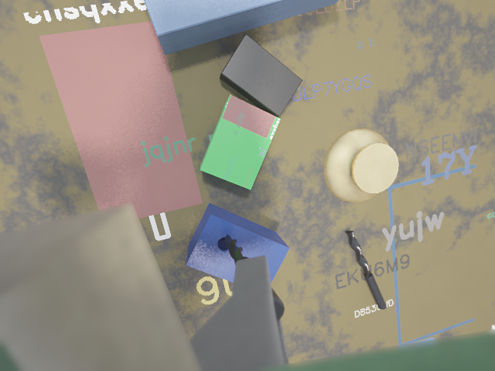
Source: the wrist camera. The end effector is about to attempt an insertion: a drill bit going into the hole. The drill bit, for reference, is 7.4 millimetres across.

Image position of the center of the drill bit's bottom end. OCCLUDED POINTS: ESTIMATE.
[229, 239]
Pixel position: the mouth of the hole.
[224, 244]
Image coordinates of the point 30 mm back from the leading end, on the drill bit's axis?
[237, 253]
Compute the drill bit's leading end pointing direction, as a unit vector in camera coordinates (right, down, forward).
[-0.19, -0.01, 0.98]
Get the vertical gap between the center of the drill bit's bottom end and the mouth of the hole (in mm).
3 mm
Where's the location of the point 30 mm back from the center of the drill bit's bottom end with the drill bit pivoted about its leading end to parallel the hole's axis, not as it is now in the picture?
[236, 262]
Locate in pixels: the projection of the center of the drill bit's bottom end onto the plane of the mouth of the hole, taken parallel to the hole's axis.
[228, 238]
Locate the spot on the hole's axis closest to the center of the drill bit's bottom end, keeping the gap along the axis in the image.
[225, 246]
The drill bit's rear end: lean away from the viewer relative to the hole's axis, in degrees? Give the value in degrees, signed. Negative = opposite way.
-9.1
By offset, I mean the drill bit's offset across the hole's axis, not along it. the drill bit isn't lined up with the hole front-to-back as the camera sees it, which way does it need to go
back, away from the camera
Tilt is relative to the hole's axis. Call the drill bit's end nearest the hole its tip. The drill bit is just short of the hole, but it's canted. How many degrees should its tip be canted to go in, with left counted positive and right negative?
-3.6°
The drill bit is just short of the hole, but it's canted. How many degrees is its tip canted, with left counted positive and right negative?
+3.6°
